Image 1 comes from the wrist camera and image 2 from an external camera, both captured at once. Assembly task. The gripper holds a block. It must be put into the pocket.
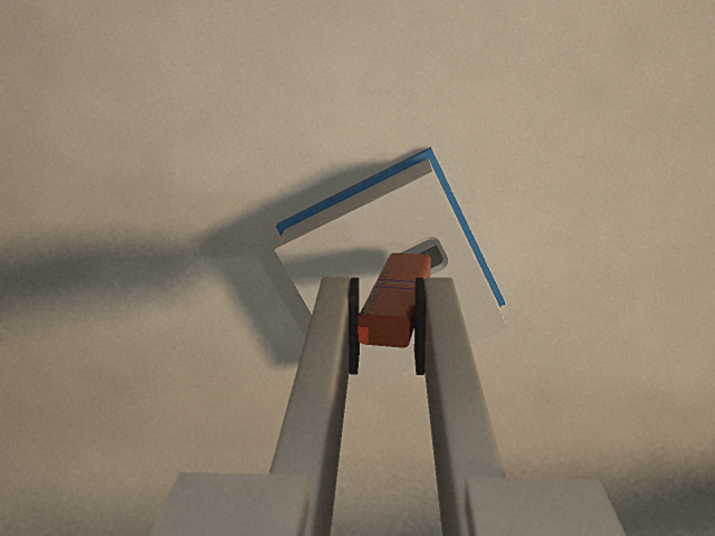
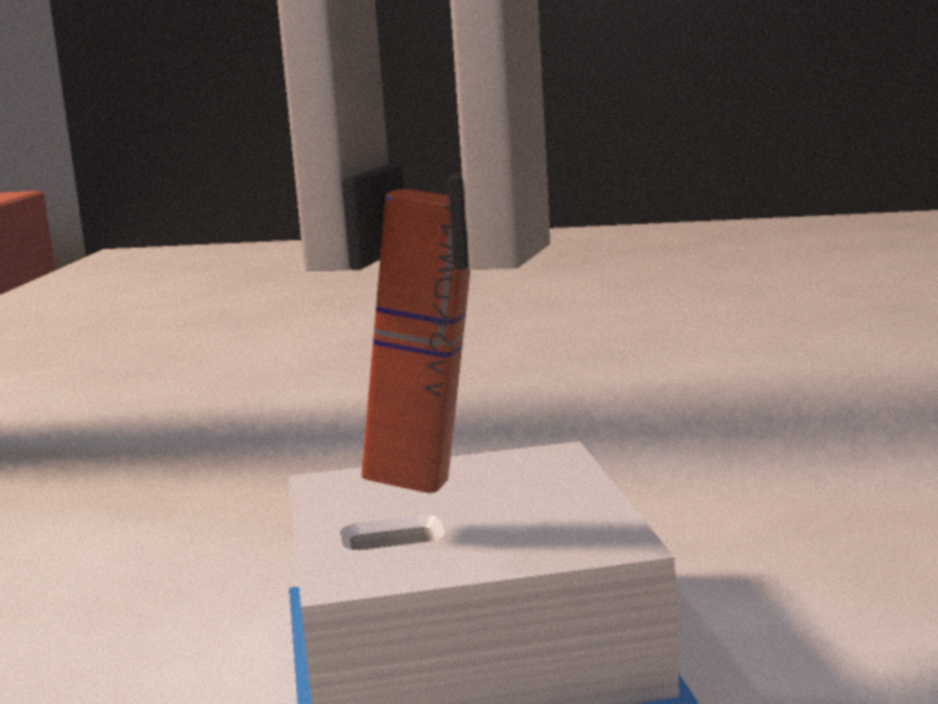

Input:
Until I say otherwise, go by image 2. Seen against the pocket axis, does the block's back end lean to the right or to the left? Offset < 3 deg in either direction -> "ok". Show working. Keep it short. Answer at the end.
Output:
Tip at (404, 478)
50 mm back along its center line: (431, 199)
If it were straight, that would be at (381, 197)
The difference has a component of 50.2 px to the right
At about 5.98 px/mm, that's 50.2 / 5.98 = 8.4 mm
Its back end leans asin(8.4 / 50) = 10° that way, so its tip points to the left
Final answer: Right
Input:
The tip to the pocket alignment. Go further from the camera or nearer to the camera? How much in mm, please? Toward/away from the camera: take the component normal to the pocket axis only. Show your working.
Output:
Image 2: tip at (404, 478), pocket at (391, 532)
Image 1: tip at (409, 266), pocket at (419, 260)
Let g be the gap along the axis, d the offset away from image 2's camera, and s the offset to the right in image 2
s ≈ 3.1 mm
In image 2 it looks 9.2 mm out along the axis: 0.93 g + 0.37 d = 9.2
In image 1 it looks 1.6 mm out along the axis: 0.32 g + 0.92 d + 0.22 s = 1.6
Solving: g = 11.0 mm, d = -2.8 mm
Final answer: 2.8 mm further
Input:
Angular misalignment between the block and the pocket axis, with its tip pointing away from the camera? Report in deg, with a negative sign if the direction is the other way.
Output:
2
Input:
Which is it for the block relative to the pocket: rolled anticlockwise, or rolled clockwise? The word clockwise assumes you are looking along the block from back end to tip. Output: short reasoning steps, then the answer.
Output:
Across its tip, its midline runs from (367, 470) to (442, 486)
Matched to the pocket, that would run from (364, 476) to (444, 479)
So it's rolled about 27° clockwise
Final answer: Clockwise
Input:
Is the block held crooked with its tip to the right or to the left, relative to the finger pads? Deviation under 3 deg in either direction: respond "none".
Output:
Left
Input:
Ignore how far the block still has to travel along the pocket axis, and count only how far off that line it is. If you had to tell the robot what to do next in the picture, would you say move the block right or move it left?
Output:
I'd say move it left.
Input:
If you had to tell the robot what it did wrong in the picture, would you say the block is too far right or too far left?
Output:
I'd say it's too far right.
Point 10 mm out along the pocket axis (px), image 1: (421, 269)
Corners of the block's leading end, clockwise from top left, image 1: (388, 252), (431, 254), (430, 280), (388, 278)
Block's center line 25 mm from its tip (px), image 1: (398, 294)
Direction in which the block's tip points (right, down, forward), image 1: [0.21, -0.35, 0.91]
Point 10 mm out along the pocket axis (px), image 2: (387, 480)
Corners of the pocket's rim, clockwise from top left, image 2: (348, 527), (429, 516), (437, 537), (352, 547)
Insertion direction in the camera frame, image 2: [0.07, 0.97, 0.25]
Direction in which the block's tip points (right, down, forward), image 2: [-0.10, 0.96, 0.27]
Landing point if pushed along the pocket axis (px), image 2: (409, 536)
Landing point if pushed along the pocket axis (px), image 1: (408, 256)
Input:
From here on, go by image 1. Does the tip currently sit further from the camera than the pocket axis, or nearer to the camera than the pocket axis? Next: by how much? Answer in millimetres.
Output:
2.0 mm nearer
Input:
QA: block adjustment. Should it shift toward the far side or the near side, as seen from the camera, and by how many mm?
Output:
Far side, 2.0 mm
